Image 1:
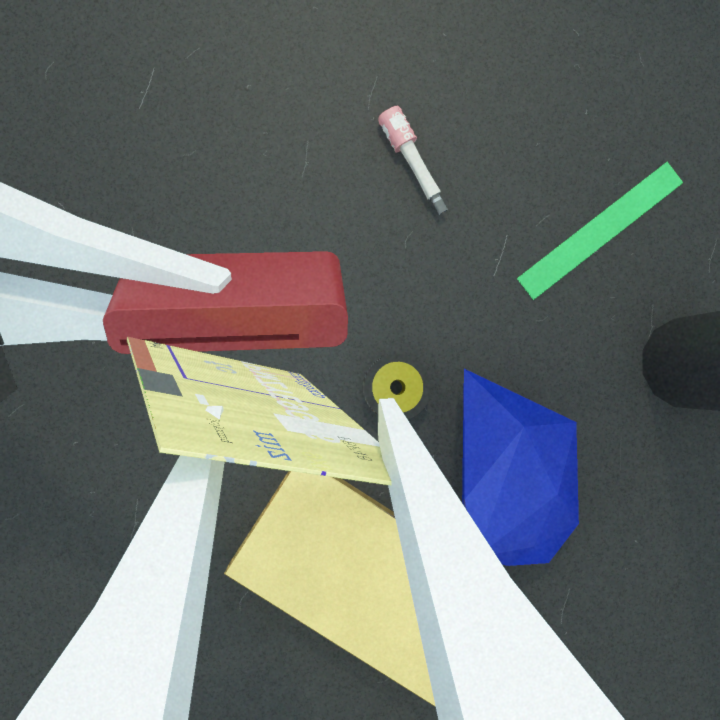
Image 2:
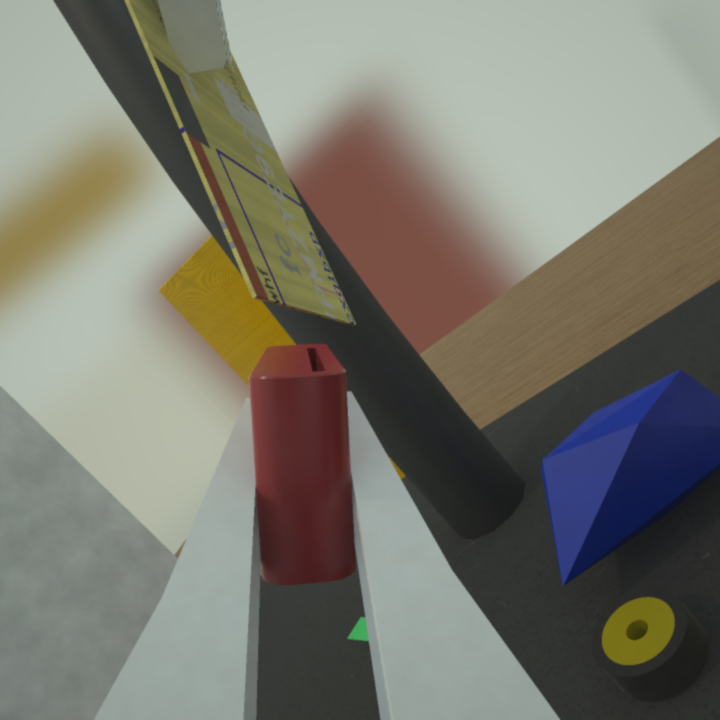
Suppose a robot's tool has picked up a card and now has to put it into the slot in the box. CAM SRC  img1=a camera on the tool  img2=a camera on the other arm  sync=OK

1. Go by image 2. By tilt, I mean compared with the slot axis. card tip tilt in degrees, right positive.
20

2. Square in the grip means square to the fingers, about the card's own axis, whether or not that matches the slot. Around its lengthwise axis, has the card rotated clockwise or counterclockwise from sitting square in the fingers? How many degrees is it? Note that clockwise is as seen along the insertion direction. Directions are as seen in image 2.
clockwise, 19°

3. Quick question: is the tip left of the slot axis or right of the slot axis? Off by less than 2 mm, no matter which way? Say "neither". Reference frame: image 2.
neither

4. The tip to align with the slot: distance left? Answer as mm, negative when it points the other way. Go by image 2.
0.4

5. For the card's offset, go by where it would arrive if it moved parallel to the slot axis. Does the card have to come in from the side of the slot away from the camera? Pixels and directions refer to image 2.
Yes

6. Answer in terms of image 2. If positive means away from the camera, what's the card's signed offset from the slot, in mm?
+3.2 mm

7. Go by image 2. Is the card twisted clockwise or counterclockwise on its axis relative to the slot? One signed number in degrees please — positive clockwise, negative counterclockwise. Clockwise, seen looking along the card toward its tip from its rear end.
22

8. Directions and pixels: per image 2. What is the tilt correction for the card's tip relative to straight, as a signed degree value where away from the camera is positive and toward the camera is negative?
+18°

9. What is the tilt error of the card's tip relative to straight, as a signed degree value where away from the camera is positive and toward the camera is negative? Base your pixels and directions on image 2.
-18°
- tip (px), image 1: (218, 357)
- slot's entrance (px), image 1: (210, 339)
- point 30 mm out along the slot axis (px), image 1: (200, 400)
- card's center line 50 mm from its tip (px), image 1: (259, 409)
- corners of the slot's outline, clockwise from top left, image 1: (120, 339), (298, 333), (298, 339), (121, 345)
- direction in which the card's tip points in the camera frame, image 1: [-0.39, -0.25, 0.89]
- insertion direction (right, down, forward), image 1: [-0.10, -0.59, 0.80]
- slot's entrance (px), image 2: (314, 357)
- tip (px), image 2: (313, 314)
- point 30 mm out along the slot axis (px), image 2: (306, 214)
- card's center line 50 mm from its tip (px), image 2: (228, 122)
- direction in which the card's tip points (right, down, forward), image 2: [0.41, 0.90, -0.17]
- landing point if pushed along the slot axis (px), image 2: (316, 355)
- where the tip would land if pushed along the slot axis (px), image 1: (221, 340)
